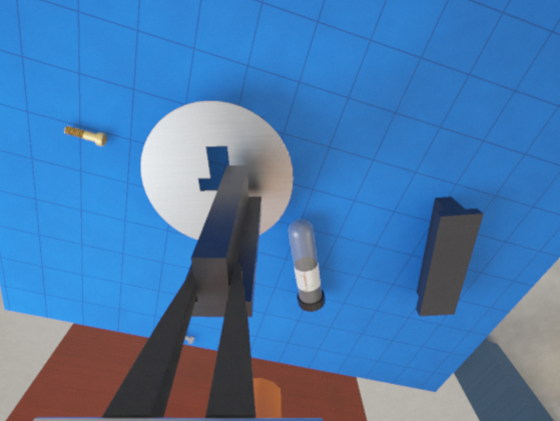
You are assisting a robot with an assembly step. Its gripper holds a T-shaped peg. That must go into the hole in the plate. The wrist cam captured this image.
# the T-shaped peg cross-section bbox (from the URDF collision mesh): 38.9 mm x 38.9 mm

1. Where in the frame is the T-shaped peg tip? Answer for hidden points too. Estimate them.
[238, 187]
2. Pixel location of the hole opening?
[219, 169]
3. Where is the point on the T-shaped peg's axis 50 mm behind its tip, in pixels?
[231, 215]
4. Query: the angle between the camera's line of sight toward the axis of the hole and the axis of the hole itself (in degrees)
22 degrees
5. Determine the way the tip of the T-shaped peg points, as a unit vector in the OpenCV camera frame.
[0.02, -0.51, 0.86]
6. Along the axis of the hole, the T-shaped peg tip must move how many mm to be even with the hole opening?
13.4 mm
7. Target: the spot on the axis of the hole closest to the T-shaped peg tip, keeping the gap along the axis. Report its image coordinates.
[217, 174]
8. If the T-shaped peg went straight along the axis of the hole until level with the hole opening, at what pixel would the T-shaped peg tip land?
[240, 181]
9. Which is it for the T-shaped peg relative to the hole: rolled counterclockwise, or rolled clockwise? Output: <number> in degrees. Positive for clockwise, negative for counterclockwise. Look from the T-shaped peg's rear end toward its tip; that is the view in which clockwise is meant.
2
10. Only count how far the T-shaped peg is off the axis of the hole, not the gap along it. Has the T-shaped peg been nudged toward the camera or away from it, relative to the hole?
Away from it
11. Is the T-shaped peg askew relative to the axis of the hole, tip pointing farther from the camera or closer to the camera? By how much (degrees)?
0 degrees
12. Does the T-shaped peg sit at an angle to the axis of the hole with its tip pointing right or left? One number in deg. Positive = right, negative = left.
1
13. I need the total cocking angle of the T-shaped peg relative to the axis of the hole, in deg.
1 degree
